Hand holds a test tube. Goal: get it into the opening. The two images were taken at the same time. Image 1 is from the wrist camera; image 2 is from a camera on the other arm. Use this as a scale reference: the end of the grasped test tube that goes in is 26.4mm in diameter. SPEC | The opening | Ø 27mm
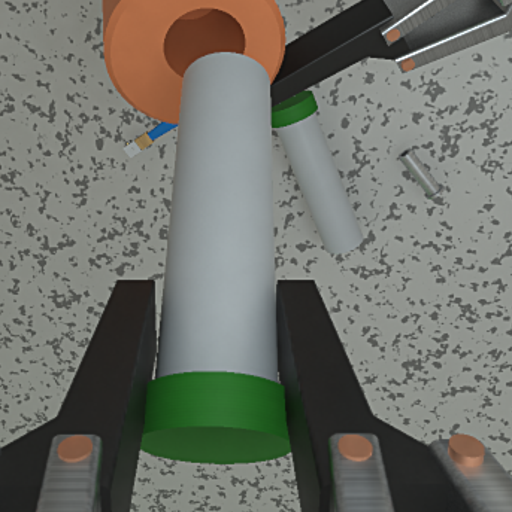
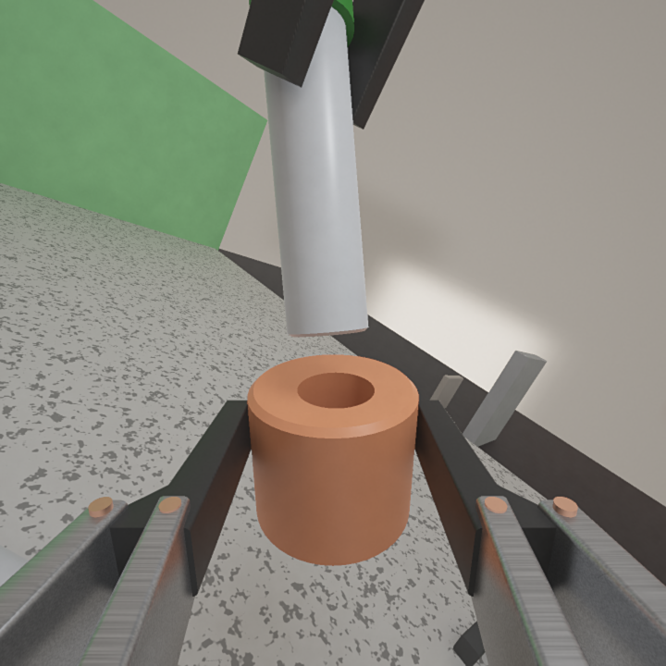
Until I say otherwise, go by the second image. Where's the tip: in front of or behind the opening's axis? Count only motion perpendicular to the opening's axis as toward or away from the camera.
In front
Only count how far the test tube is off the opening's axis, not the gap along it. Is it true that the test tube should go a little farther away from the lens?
Yes
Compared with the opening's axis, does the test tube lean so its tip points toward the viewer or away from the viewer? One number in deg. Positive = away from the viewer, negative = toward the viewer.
-15
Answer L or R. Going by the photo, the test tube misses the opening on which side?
L
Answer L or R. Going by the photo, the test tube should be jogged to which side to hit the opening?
R
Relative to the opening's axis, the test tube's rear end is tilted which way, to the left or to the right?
Left
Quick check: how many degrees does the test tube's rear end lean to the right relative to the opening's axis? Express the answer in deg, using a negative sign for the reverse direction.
-5
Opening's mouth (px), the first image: (204, 46)
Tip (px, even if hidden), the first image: (226, 82)
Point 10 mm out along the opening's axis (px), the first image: (209, 62)
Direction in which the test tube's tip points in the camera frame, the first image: [0.03, -0.80, 0.60]
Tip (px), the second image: (328, 333)
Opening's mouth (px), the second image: (335, 388)
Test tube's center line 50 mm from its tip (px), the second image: (315, 176)
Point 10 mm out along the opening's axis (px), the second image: (336, 362)
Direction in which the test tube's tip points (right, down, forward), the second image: [0.08, 0.99, 0.06]
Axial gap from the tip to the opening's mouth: 21.4 mm
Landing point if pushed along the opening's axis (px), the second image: (328, 392)
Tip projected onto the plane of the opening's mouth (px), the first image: (215, 47)
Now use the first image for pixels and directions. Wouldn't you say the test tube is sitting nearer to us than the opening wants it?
No
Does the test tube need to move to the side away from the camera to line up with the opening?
No
